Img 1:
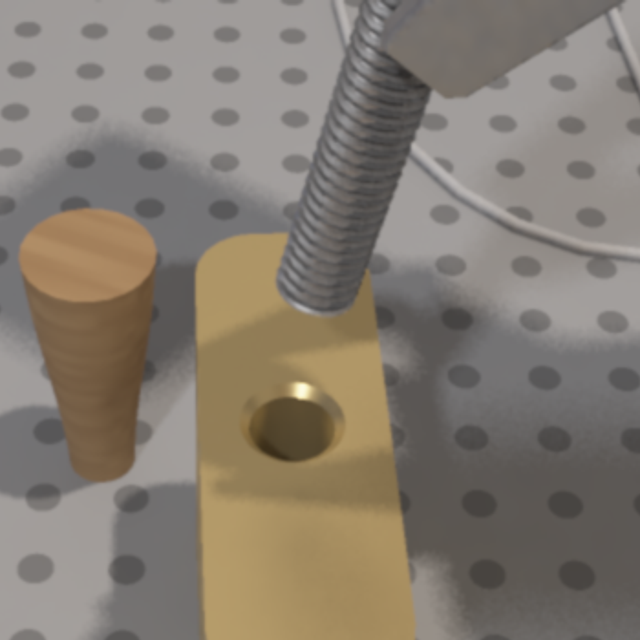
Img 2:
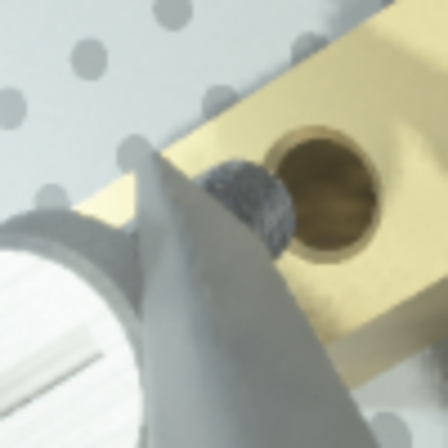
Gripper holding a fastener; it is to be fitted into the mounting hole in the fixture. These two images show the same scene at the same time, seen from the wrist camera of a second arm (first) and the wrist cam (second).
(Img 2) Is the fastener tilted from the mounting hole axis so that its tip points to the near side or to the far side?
Far side
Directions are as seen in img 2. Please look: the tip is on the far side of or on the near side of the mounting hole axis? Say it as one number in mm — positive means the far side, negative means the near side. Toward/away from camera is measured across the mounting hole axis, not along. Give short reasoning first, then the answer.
Img 2: tip at [243, 212], mounting hole at [319, 194]
Img 1: tip at [314, 290], mounting hole at [292, 422]
Let g be the gap along the axis, d the offset away from img 2's camera, and s the offset downward in img 2
s ≈ 1.4 mm
In img 2 it looks 7.0 mm out along the axis: 0.34 g + 0.94 d - 0.01 s = 7.0
In img 1 it looks 15.5 mm out along the axis: 0.66 g - 0.71 d - 0.25 s = 15.5
Solving: g = 23.1 mm, d = -0.9 mm
So: -0.9
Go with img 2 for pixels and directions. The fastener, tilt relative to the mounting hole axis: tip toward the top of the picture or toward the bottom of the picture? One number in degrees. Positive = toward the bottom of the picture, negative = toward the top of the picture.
-10
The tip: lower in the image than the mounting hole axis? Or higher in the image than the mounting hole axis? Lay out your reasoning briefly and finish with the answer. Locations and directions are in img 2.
Tip at [243, 212], mounting hole at [319, 194]
Gap along the axis ≈ 23.1 mm
Pushed straight in, it lands at [329, 208]
Its miss has a component of 14.2 px toward the bottom of the picture
Scale that way ≈ 10.43 px/mm
Offset = 14.2 / 10.43 = 1.4 mm
So: Lower
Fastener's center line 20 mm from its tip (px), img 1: [361, 154]
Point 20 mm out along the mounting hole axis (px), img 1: [299, 310]
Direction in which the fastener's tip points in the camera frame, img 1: [-0.23, 0.66, 0.71]
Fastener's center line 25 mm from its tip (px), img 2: [168, 270]
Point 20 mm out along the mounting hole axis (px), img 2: [245, 196]
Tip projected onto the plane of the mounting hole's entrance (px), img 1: [305, 420]
